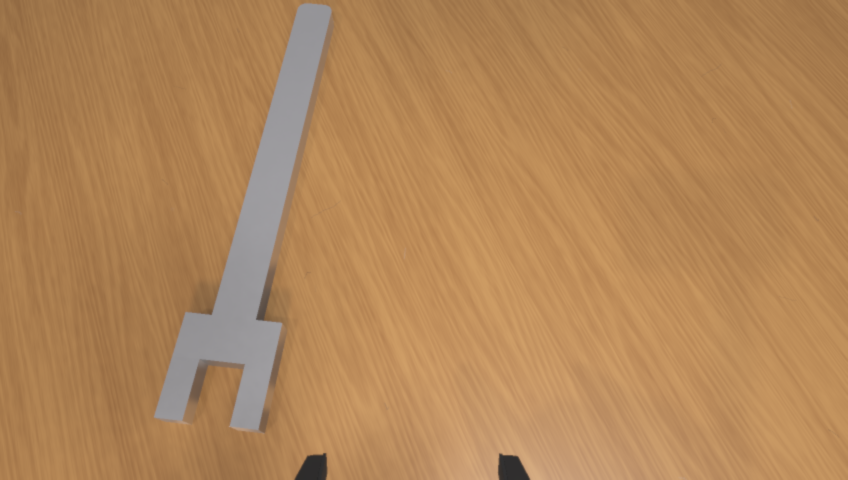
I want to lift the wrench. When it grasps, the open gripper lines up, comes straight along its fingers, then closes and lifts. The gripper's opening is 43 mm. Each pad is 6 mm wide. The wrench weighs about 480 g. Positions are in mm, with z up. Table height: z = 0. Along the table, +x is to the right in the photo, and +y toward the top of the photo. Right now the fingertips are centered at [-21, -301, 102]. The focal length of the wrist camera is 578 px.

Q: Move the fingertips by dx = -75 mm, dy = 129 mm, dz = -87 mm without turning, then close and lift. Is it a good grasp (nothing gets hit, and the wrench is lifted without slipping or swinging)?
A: No

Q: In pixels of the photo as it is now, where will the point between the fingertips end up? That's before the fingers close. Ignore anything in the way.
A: [258, 189]

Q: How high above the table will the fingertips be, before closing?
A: 14 mm

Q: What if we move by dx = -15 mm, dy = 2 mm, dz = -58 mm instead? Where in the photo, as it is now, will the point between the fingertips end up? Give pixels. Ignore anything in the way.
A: [369, 469]

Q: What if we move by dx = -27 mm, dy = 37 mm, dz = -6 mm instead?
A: [321, 325]

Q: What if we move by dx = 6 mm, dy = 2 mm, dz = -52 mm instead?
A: [430, 469]

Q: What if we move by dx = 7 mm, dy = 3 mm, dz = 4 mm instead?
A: [440, 447]

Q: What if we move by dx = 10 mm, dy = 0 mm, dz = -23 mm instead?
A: [447, 469]

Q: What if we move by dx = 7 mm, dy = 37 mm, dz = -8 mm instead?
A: [438, 329]

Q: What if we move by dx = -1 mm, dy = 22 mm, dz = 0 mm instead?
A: [409, 373]
